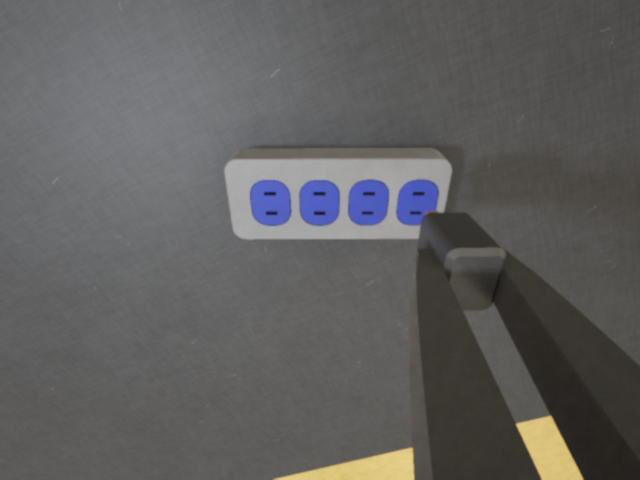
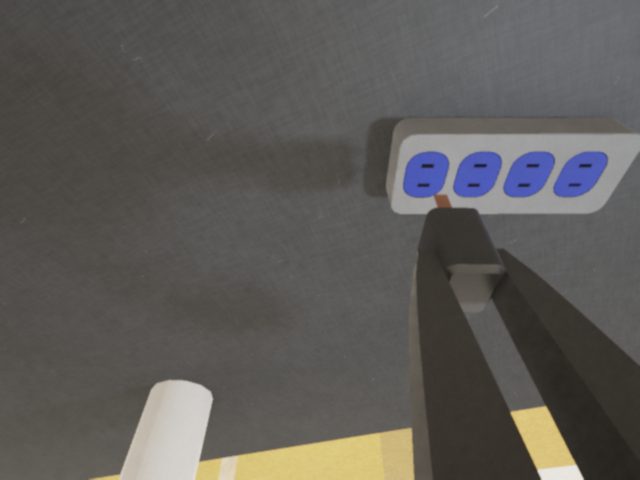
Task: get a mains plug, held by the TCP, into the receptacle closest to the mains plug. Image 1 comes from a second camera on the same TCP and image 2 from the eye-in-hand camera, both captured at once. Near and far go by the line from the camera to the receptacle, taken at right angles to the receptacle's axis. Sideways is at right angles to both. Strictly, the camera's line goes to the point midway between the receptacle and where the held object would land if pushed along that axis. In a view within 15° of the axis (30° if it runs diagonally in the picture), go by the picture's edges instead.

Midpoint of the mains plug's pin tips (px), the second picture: (437, 205)
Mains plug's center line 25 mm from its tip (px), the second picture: (448, 238)
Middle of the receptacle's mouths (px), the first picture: (417, 203)
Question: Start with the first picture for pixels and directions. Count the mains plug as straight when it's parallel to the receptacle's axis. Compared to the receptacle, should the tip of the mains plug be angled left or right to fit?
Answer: Right.
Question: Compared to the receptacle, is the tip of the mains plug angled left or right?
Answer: Left.
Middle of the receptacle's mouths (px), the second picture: (425, 175)
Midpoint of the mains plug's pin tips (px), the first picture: (429, 223)
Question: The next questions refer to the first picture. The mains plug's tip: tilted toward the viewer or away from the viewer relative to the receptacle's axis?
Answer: Away
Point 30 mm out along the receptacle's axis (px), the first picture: (430, 227)
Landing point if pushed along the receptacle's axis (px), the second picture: (425, 177)
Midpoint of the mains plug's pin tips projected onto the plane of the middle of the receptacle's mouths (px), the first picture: (417, 202)
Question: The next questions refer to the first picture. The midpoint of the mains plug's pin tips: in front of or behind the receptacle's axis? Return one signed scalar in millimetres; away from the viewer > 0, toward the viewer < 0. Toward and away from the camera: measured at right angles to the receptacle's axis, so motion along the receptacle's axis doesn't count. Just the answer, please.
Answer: -0.8
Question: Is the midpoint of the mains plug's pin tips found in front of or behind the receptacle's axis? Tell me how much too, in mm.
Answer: In front, 0.8 mm
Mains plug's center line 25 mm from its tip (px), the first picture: (445, 245)
